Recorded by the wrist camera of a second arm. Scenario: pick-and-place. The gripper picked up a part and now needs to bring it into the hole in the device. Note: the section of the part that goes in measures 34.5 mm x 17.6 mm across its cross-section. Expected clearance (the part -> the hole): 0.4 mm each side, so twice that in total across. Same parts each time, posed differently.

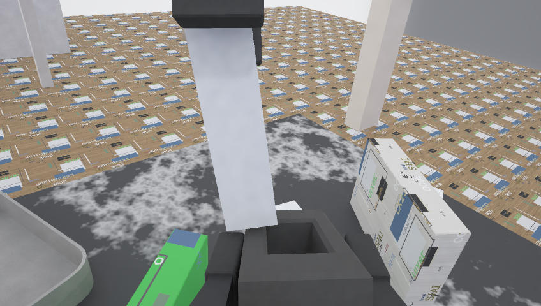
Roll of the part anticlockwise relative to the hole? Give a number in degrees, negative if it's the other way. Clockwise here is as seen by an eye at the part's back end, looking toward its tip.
0
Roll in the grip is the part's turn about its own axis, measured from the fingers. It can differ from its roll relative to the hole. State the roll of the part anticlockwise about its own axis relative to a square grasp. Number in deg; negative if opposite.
-1
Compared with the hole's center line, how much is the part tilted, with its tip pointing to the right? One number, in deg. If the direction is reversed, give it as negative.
6
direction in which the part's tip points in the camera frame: [0.12, 0.90, 0.42]

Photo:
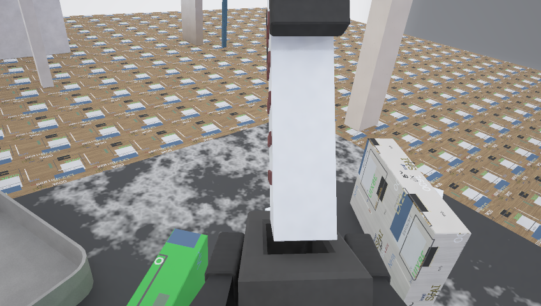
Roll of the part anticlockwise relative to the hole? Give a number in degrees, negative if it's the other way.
0
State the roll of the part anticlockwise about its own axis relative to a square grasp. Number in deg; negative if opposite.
0
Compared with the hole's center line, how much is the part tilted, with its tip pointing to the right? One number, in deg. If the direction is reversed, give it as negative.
0
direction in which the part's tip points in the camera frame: [0.01, 1.00, -0.02]

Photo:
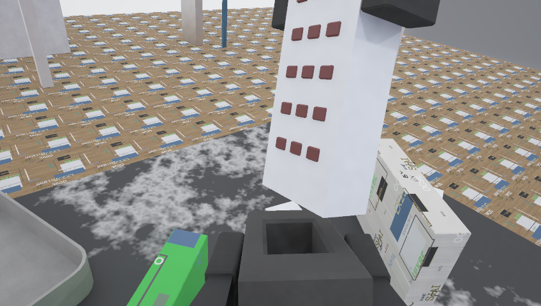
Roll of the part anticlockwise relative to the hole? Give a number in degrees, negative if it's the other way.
31
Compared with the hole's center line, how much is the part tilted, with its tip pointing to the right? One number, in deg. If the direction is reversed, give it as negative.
-9
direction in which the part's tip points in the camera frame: [-0.14, 0.98, 0.15]

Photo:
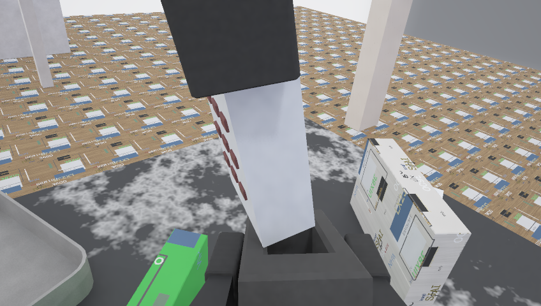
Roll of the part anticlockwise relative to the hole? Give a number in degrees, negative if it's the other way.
17
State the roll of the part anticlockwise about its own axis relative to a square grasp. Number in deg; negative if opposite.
15
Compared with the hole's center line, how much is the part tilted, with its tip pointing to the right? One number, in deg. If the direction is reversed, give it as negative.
7
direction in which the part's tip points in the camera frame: [0.15, 0.78, 0.60]

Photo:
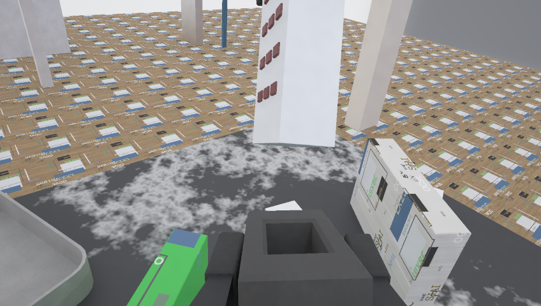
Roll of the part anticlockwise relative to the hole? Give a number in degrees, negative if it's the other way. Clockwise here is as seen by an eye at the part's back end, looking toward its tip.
14
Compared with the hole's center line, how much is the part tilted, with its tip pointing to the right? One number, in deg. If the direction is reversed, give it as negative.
-5
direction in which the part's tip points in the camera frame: [-0.07, 1.00, 0.00]

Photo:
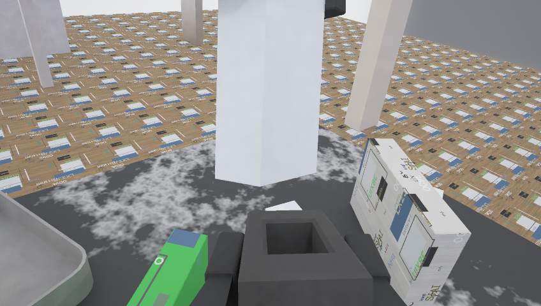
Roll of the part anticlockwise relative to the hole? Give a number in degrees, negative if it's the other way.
-37
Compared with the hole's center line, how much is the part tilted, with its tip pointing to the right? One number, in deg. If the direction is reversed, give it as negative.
-3
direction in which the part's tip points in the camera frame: [-0.04, 0.99, 0.11]

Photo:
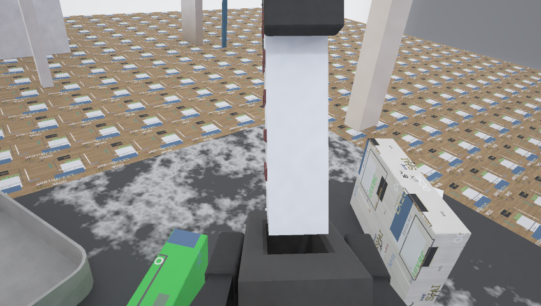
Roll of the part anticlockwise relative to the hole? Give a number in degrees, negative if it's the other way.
0
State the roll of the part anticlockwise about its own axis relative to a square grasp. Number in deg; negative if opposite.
0
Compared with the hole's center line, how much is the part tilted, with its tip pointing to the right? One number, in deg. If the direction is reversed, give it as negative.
0
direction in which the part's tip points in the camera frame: [0.02, 1.00, 0.07]
